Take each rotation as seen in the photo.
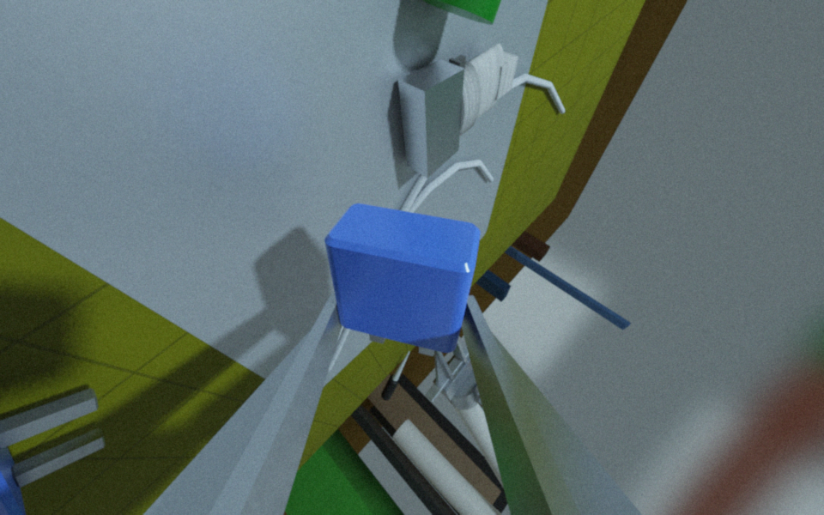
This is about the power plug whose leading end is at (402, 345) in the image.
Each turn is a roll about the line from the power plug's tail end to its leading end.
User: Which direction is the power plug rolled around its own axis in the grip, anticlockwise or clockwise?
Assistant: clockwise
